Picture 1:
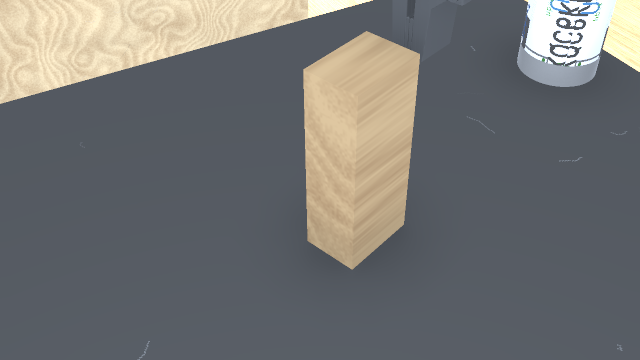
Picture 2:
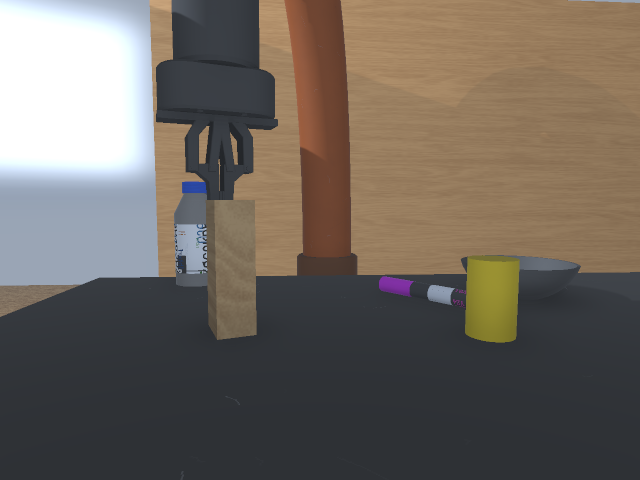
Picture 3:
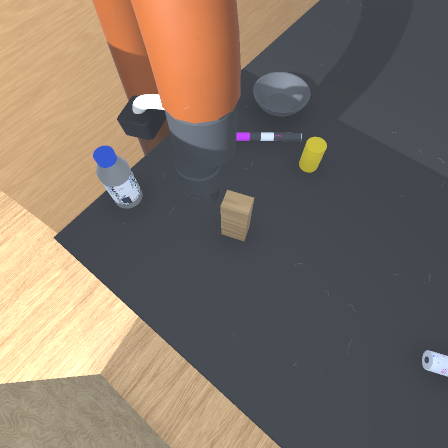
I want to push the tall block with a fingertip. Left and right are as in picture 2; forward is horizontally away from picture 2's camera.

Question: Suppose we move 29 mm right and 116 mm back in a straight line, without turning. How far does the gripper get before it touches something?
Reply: About 12 mm
